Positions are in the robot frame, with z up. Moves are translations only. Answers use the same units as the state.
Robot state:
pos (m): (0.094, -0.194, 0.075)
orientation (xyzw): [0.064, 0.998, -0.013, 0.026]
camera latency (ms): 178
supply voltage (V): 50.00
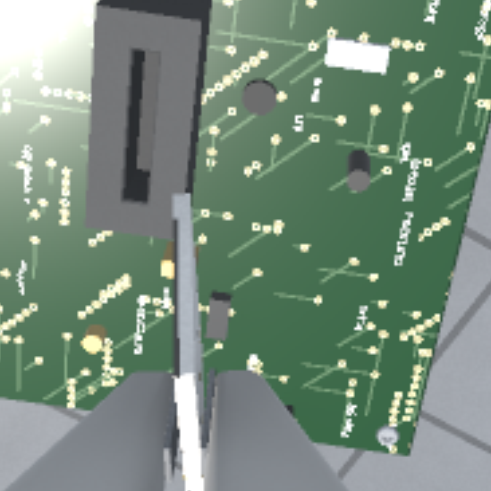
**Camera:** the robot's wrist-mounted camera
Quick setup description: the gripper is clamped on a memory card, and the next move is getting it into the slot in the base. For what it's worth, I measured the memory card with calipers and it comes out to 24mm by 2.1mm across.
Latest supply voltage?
50.00 V

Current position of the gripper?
(0.094, -0.194, 0.075)

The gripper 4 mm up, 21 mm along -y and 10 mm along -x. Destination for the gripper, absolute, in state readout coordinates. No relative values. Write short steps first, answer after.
Now at (0.094, -0.194, 0.075)
Move by (-0.010, -0.021, 0.004)
x: 0.094 - 0.010 = 0.084
y: -0.194 - 0.021 = -0.215
z: 0.075 + 0.004 = 0.079
Answer: (0.084, -0.215, 0.079)
